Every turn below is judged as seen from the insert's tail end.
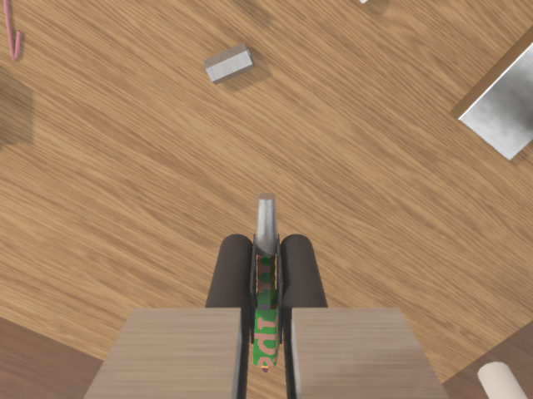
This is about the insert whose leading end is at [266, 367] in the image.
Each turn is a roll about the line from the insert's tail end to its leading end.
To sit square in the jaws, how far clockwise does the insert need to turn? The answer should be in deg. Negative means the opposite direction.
-8
